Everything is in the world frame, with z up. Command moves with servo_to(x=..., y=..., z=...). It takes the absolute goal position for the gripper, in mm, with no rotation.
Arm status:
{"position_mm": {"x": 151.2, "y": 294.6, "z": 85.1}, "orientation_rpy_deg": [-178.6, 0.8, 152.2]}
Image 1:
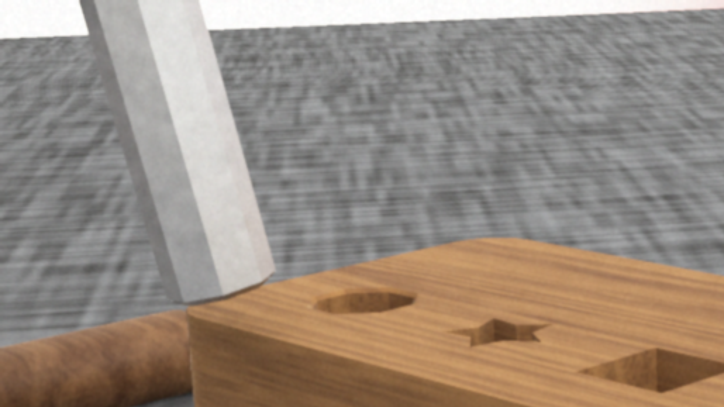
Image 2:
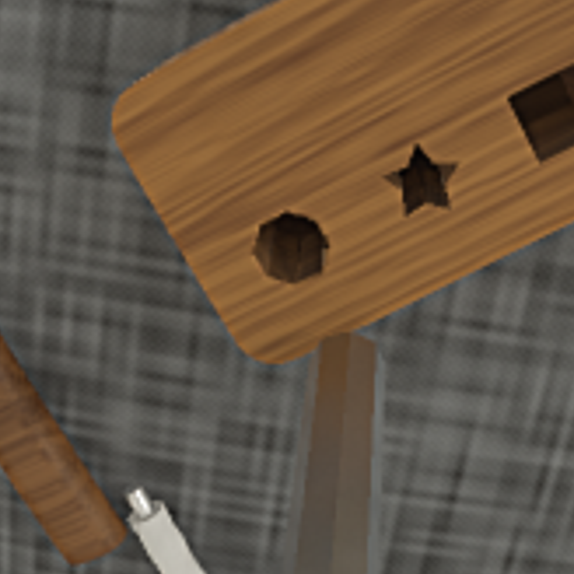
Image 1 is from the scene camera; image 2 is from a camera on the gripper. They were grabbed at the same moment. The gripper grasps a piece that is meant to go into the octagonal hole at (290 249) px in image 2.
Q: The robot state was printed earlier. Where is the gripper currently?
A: {"x": 151.2, "y": 294.6, "z": 85.1}
